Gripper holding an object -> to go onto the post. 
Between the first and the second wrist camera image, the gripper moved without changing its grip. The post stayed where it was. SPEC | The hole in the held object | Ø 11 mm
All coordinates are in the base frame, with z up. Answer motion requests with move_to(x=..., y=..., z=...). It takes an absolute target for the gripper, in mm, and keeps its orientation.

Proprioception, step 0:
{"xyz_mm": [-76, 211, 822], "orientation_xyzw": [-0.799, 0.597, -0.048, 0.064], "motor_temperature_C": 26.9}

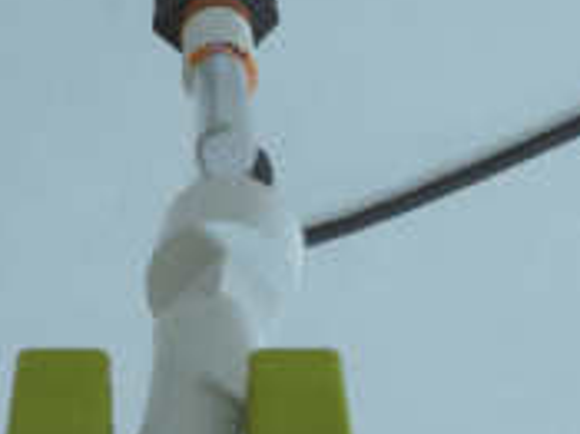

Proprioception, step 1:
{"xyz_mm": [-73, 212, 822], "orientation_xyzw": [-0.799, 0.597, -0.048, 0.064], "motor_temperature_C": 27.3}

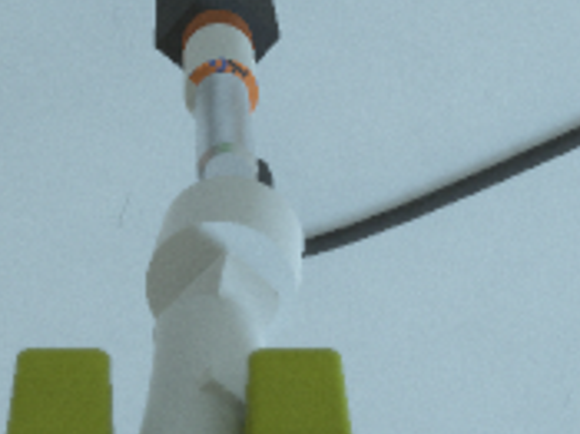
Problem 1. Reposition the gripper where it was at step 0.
move_to(x=-76, y=211, z=822)
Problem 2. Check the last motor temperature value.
27.3 C
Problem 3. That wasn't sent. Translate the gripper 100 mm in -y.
move_to(x=-73, y=112, z=822)
